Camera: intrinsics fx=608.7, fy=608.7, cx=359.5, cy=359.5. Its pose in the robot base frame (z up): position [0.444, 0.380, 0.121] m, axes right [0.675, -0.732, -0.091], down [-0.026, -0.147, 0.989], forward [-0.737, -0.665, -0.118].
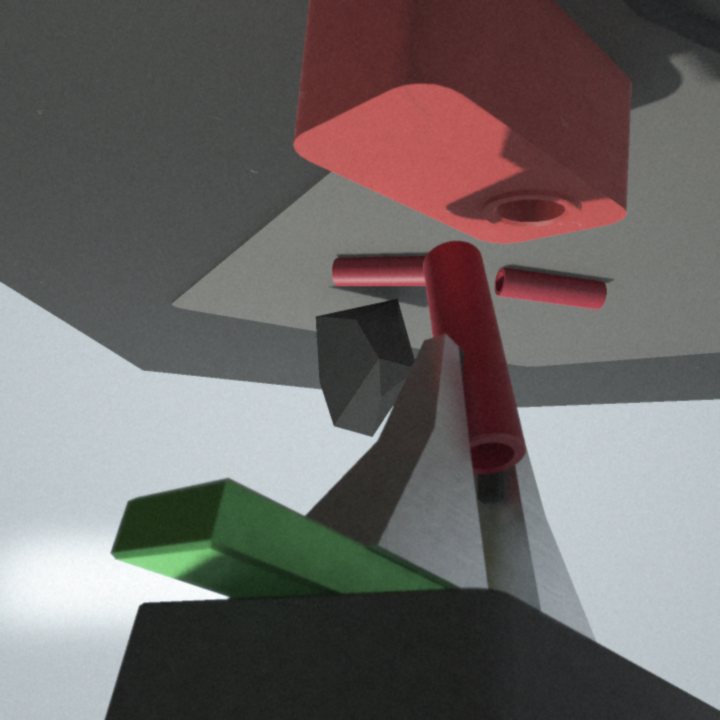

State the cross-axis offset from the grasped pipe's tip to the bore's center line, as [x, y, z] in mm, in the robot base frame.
[13.5, -7.0, 0.0]
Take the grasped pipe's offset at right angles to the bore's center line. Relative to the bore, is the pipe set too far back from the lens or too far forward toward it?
Too far back from the lens, 2.4 mm.
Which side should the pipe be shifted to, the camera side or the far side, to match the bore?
The camera side, 2.4 mm.
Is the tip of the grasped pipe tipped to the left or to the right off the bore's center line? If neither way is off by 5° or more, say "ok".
Left
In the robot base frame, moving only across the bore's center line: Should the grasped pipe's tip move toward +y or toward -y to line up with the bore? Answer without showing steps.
-y
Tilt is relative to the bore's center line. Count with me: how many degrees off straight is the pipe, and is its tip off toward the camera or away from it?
31 degrees, away from the camera.
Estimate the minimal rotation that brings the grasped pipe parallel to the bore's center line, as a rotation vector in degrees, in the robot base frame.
[17, -28, 0]
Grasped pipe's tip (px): (452, 263)
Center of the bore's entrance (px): (529, 213)
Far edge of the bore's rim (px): (527, 225)
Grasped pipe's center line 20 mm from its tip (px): (465, 334)
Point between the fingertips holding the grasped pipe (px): (471, 370)
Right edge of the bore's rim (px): (564, 214)
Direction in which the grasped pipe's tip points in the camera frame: [-0.03, -0.77, 0.63]
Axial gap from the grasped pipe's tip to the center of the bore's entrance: 10.3 mm
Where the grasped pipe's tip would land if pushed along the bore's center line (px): (456, 216)
